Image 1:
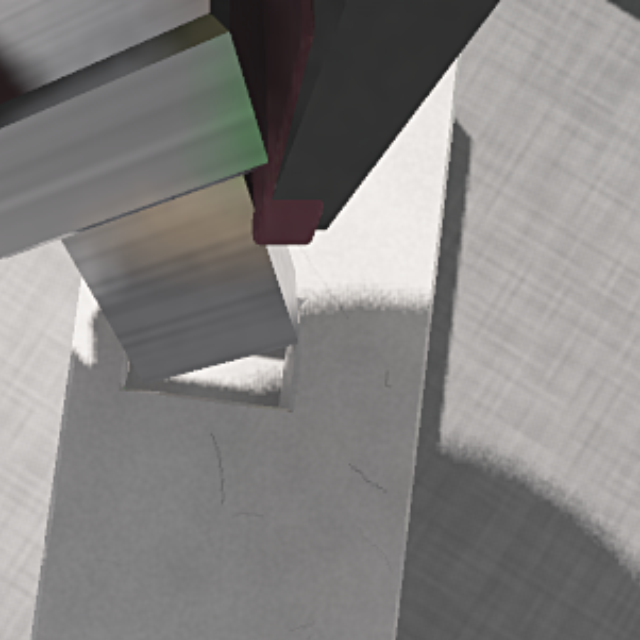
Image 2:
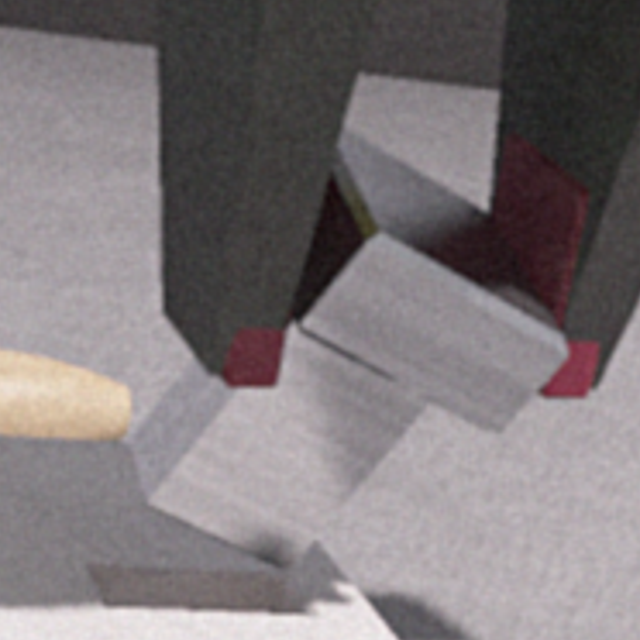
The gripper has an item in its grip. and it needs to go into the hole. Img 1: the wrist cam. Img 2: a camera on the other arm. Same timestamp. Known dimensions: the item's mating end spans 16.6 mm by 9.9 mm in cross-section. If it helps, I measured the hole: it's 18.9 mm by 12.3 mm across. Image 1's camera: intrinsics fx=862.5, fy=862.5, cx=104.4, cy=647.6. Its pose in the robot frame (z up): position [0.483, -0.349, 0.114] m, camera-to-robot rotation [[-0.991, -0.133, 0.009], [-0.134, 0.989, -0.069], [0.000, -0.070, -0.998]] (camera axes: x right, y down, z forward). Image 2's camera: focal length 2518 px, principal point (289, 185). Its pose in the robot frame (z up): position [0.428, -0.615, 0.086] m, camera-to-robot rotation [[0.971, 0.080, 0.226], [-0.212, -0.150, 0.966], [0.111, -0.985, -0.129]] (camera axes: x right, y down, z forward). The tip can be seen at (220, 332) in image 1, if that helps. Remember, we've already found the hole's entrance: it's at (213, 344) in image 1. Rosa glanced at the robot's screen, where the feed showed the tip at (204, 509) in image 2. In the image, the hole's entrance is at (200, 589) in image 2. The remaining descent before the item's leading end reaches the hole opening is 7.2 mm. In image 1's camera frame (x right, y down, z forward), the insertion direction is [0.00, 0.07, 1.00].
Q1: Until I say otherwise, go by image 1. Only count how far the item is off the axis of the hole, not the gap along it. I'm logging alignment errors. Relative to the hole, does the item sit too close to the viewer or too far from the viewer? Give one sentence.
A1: It sits too close to the viewer.
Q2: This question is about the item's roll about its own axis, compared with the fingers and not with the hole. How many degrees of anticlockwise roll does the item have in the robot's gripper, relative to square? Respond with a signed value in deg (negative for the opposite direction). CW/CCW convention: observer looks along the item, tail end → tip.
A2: -3.7
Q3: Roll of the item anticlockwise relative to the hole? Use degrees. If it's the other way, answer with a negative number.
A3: 8.8
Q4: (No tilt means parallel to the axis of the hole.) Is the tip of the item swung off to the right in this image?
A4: Yes.
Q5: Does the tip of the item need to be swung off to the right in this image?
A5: No.
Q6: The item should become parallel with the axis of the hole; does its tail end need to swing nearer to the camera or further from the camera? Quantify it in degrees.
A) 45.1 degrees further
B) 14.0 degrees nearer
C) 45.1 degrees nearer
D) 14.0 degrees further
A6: B
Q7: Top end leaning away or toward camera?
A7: away
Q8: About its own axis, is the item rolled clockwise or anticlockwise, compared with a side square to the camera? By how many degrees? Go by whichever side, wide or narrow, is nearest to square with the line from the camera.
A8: clockwise, 17.0 degrees
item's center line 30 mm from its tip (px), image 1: (103, 62)
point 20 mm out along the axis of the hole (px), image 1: (240, 252)
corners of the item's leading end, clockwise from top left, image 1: (154, 321), (291, 280), (294, 344), (151, 382)
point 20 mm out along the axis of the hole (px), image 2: (224, 380)
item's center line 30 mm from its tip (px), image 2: (400, 270)
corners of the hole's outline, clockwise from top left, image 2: (91, 565), (285, 574), (314, 614), (109, 606)
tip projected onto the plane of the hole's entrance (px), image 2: (196, 583)
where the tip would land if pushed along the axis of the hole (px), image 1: (212, 359)
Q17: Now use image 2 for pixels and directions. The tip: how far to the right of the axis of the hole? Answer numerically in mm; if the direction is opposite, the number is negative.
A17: -0.5
